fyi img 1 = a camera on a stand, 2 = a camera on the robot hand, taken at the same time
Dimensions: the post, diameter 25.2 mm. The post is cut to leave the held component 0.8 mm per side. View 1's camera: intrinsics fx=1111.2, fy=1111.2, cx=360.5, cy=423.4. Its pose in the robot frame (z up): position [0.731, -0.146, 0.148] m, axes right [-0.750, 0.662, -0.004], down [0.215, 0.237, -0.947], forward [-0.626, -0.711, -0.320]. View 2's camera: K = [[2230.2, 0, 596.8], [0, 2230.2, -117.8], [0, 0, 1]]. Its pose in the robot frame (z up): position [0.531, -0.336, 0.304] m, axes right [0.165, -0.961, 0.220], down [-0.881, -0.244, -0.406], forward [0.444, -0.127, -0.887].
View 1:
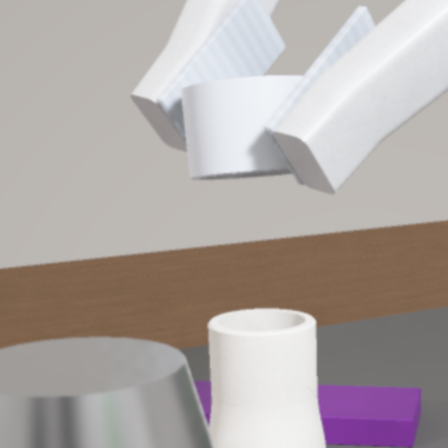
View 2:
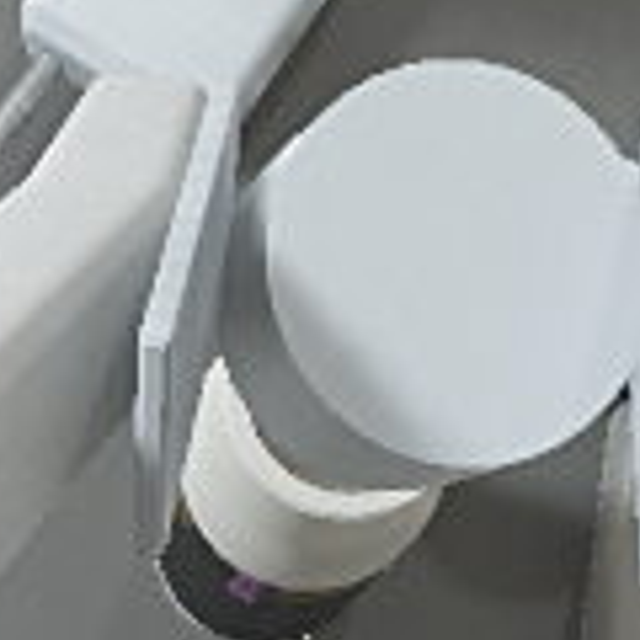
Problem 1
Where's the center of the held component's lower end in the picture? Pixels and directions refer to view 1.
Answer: (259, 174)

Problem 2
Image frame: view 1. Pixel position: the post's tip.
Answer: (262, 320)

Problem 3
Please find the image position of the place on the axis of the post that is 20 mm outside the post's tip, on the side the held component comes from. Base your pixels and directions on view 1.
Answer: (259, 235)

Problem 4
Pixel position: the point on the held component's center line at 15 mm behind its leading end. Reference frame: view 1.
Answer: (252, 105)

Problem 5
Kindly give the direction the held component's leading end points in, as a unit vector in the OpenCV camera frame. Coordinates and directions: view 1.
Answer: [0.08, 0.98, 0.19]

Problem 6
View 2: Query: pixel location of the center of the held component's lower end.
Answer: (395, 300)

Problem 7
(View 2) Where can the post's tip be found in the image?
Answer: (353, 385)

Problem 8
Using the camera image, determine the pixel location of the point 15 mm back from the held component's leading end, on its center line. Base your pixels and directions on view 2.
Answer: (450, 267)

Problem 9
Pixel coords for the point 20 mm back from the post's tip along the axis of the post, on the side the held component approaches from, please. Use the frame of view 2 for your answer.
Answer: (381, 338)

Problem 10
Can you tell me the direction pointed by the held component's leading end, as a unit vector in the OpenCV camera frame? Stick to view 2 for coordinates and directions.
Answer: [-0.36, 0.33, 0.87]

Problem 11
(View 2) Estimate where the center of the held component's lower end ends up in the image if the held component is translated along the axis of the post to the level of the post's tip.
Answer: (346, 384)

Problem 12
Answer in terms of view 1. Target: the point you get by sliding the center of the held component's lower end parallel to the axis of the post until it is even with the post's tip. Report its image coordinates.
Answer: (263, 320)

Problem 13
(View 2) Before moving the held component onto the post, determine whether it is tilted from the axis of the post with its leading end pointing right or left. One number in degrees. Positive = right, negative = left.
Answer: -8.3

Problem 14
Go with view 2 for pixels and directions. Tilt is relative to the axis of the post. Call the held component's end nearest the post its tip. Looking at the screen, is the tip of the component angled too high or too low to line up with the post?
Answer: Too high

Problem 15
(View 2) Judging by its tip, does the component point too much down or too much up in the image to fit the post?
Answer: up

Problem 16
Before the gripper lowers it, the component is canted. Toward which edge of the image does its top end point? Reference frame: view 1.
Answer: Left

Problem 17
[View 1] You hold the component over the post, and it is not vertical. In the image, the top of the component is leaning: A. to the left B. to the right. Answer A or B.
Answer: A

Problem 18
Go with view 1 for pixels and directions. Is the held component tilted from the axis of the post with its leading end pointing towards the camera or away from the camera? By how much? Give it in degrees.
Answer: towards, 8.3 degrees

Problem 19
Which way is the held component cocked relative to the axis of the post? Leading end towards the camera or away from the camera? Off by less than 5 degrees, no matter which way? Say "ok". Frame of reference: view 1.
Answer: towards
